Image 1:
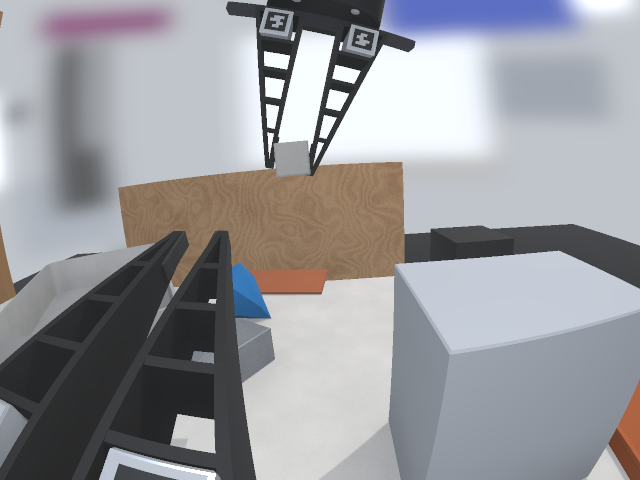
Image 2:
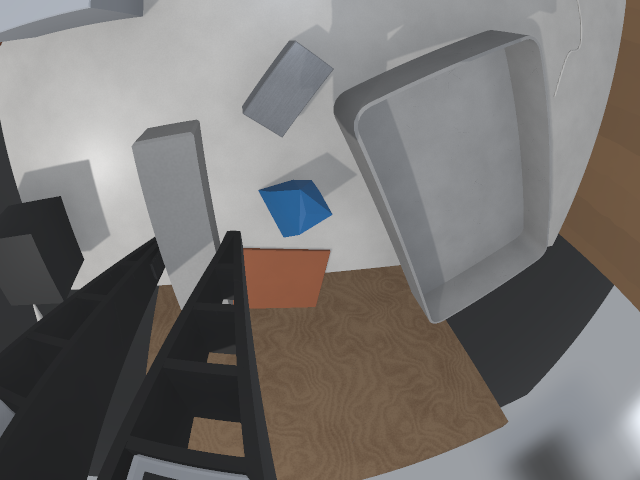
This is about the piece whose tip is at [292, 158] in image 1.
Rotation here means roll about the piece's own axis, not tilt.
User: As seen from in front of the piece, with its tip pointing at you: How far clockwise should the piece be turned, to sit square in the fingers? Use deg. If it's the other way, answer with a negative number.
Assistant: 16
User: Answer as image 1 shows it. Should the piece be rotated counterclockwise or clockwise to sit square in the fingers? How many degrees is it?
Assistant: clockwise, 16°
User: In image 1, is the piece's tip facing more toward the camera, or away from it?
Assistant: toward
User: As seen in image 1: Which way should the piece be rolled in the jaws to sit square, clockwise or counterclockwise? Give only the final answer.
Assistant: clockwise
